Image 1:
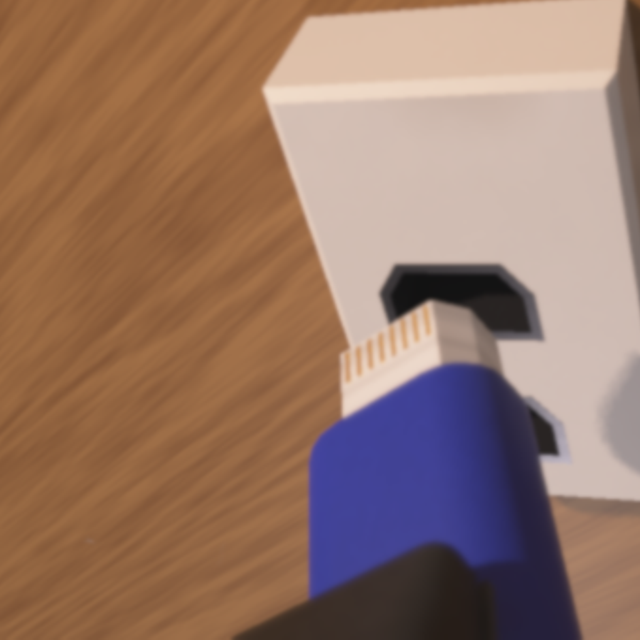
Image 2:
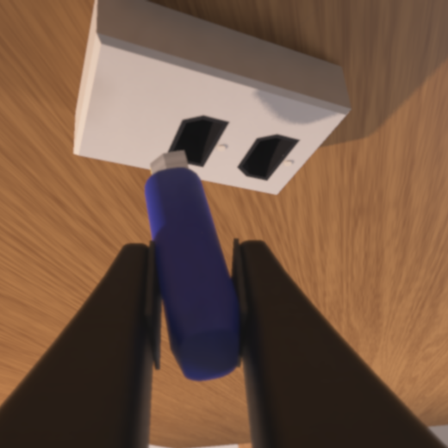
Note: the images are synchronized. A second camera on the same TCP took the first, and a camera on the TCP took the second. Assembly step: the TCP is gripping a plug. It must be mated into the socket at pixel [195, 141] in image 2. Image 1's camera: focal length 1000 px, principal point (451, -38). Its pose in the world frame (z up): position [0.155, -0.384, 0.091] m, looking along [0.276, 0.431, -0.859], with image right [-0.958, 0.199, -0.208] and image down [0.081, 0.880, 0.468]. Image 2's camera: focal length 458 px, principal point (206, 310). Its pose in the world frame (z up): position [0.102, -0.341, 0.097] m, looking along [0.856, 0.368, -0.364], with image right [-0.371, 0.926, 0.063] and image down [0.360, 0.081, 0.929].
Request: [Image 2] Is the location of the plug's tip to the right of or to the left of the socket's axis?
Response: Left
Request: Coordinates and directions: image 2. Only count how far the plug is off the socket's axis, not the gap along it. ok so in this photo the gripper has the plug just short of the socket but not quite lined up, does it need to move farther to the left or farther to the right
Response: farther to the right
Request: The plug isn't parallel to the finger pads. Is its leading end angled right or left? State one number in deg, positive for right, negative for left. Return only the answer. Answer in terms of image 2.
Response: -8
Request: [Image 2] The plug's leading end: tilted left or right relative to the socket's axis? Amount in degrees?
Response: Left, 7°
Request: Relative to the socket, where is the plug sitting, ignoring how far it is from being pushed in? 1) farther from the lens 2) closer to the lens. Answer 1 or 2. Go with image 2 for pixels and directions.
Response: 2
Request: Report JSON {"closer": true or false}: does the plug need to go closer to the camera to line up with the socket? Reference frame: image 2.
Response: {"closer": false}
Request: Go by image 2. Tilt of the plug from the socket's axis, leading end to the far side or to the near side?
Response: Far side
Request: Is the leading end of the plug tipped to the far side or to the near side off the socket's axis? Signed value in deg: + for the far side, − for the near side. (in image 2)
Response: 18
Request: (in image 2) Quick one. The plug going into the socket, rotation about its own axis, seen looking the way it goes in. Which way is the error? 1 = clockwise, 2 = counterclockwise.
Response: 2
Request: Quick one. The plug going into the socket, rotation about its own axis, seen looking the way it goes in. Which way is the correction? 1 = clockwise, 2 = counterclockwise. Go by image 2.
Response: 1
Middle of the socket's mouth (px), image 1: (457, 302)
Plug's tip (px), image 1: (409, 350)
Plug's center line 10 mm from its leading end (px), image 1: (420, 441)
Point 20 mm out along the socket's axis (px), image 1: (412, 469)
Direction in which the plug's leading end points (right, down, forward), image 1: [-0.13, -0.41, 0.90]
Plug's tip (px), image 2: (169, 179)
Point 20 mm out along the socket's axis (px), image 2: (200, 208)
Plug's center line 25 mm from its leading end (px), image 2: (185, 250)
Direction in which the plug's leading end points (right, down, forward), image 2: [-0.18, -0.75, 0.63]
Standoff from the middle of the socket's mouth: 13.0 mm
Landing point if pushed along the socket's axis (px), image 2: (167, 136)
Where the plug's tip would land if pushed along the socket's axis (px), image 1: (439, 251)
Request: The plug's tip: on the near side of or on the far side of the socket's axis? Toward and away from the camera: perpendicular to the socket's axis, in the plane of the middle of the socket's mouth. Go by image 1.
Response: Near side
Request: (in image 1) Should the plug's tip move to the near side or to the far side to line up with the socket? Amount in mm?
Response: Far side, 6.5 mm
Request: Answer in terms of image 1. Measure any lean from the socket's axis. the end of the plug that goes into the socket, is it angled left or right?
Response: left
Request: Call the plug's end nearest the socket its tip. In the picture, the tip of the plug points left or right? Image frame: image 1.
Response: left
